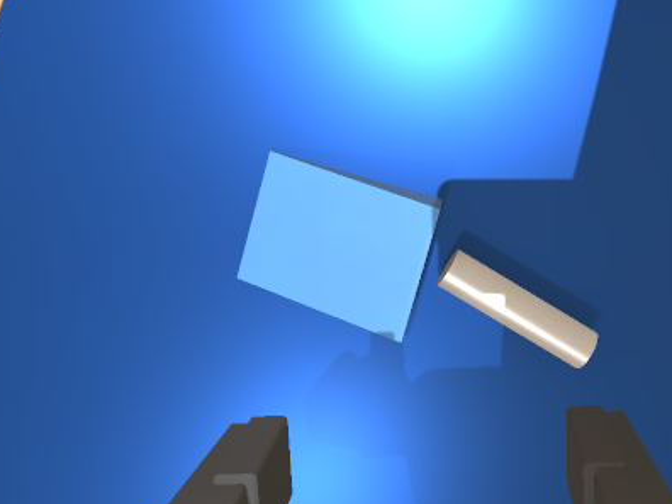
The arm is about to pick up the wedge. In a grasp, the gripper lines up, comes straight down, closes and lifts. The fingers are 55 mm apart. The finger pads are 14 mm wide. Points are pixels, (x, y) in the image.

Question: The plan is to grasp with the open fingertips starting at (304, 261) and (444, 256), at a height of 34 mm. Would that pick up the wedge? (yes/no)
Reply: no
